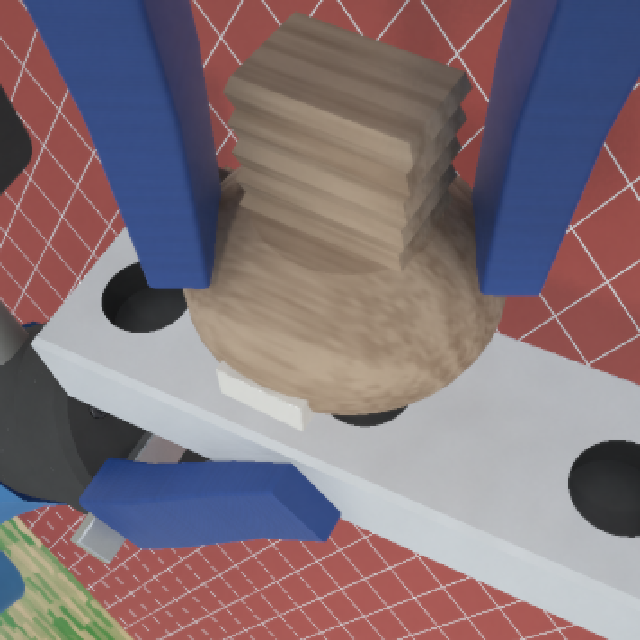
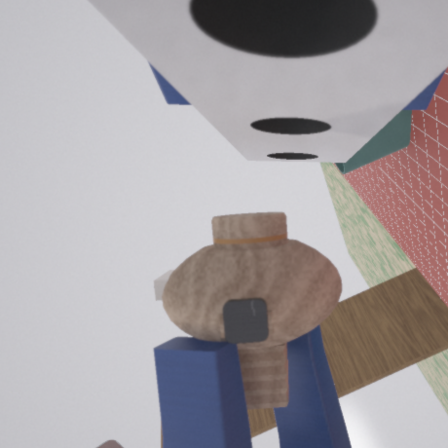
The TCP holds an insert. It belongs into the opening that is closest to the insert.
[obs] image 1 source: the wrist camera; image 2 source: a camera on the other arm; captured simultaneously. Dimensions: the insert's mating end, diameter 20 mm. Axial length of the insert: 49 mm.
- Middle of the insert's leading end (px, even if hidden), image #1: x=344, y=359
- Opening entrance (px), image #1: x=366, y=383
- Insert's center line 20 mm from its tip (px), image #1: x=345, y=272
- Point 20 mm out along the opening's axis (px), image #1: x=362, y=320
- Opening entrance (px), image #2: x=290, y=126
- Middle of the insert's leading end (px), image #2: x=249, y=214
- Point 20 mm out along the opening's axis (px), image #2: x=289, y=204
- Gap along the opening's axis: 22.7 mm
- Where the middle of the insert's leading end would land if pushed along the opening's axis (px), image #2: x=249, y=127
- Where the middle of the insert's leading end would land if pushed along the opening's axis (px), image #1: x=351, y=428

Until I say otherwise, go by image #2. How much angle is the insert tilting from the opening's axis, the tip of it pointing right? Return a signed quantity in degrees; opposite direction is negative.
-4

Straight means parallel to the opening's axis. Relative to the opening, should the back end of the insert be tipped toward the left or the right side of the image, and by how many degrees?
Toward the left side, 4 degrees

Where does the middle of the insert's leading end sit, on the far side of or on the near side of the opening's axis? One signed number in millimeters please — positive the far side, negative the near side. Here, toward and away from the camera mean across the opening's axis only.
+2.9

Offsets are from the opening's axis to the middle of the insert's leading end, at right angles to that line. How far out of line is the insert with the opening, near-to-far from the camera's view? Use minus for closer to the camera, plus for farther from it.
+2.9 mm

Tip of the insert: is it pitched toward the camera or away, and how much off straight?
Toward, 2°

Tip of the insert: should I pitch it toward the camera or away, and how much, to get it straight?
Away, 2°

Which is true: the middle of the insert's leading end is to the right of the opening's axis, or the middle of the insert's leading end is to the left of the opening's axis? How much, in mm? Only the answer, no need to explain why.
Left, 10.7 mm

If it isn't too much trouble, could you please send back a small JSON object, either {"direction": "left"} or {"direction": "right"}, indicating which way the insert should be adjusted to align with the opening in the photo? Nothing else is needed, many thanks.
{"direction": "right"}

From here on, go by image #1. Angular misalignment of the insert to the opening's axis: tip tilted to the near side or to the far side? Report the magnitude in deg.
Near side, 2°
